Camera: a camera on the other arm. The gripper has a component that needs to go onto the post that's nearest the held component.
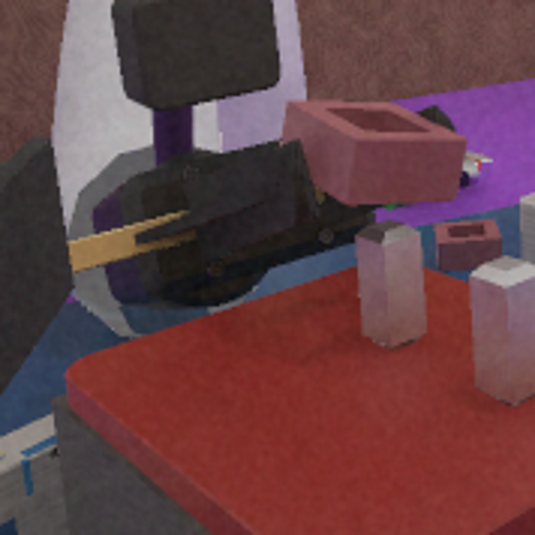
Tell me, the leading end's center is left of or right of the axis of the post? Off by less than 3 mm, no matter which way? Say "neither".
Left

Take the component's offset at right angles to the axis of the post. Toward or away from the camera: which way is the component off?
Away from the camera

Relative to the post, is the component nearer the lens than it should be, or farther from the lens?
Farther

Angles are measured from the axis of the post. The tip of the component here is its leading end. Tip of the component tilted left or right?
Left

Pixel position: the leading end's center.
(365, 180)

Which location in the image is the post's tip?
(387, 225)

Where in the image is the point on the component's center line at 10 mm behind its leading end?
(373, 136)

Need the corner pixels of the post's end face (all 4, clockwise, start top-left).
(367, 225), (389, 219), (406, 224), (384, 231)

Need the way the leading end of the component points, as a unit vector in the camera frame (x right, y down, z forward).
[-0.19, 0.96, 0.19]

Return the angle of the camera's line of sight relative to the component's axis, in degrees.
74

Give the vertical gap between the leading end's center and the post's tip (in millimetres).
8.8

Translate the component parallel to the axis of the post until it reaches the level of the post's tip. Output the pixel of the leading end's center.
(368, 218)

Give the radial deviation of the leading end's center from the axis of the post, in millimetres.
7.2
